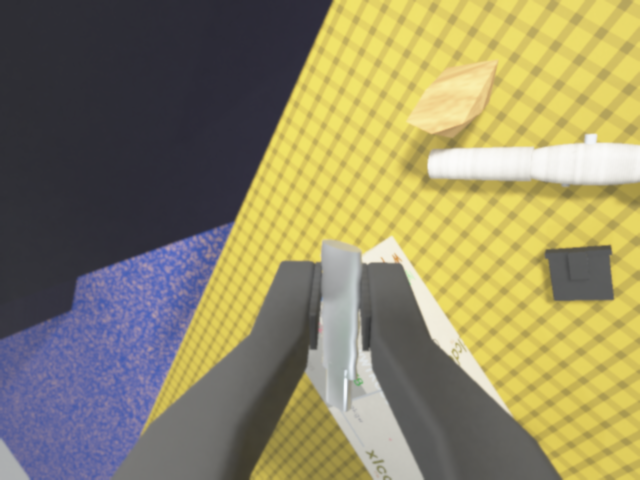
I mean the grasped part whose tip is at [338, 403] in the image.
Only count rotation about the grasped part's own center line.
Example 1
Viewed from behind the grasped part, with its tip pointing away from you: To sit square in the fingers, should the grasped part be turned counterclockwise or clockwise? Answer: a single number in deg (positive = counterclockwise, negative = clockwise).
32
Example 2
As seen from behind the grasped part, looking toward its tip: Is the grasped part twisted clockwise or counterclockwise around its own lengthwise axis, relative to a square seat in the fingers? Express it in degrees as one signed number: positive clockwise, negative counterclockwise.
32
